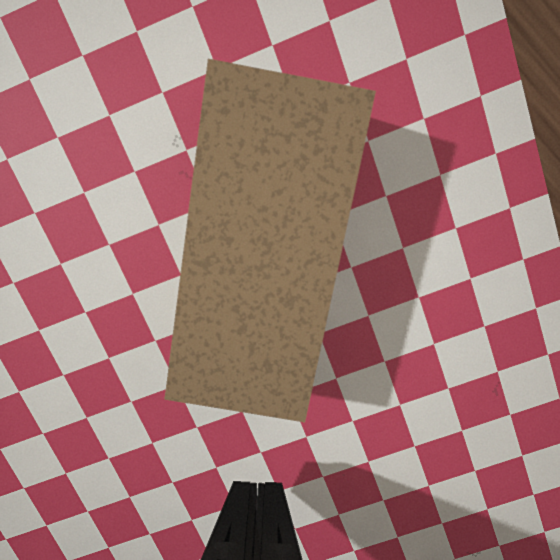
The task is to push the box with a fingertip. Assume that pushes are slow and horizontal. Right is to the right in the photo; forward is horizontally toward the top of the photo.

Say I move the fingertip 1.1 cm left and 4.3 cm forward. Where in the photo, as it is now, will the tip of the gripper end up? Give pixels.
(208, 337)

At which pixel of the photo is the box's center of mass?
(263, 251)

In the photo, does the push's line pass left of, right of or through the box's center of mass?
Left of it

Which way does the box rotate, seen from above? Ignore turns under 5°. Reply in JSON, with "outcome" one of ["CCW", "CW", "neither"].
{"outcome": "CW"}
